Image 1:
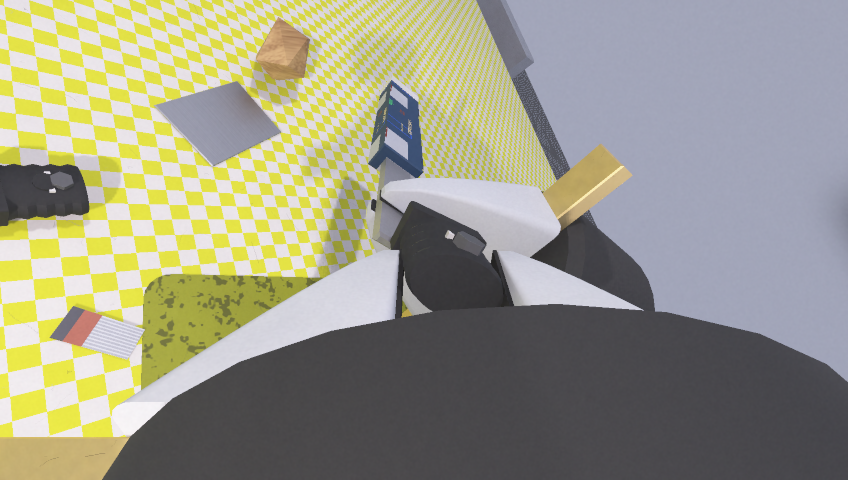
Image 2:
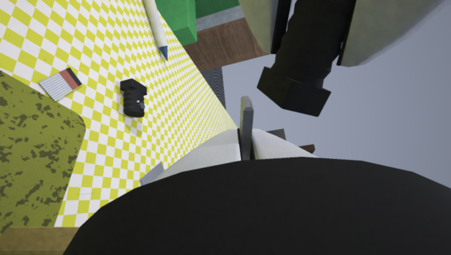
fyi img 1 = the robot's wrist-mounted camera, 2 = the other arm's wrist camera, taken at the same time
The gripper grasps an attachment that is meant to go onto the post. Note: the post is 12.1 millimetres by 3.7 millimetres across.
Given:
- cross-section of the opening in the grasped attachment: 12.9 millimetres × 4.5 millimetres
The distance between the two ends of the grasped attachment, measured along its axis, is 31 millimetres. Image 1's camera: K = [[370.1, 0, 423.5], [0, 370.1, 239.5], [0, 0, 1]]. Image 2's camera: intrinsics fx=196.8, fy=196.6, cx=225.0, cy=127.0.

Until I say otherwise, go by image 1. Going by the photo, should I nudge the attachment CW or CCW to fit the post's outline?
Nudge it 11.0° CW.
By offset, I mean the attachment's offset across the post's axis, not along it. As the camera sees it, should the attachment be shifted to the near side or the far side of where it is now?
the far side
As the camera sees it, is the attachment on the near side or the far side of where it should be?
the near side
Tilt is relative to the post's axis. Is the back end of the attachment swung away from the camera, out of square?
No
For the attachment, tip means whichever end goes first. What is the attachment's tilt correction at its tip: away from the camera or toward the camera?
The tip needs 17.5° toward the camera.
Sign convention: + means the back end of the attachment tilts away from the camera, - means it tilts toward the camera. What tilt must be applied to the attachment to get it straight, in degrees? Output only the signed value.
+17.5
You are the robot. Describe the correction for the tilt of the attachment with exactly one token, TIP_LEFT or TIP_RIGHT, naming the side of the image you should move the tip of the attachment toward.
TIP_RIGHT
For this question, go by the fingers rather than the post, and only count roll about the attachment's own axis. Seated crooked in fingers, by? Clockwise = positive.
+26.5°
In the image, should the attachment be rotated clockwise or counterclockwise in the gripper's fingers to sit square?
counterclockwise
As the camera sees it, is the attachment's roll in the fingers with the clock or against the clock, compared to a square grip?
with the clock
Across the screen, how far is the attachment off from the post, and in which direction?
12 mm to the right
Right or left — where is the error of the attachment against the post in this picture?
Right
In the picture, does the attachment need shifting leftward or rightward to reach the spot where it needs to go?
It needs shifting leftward.
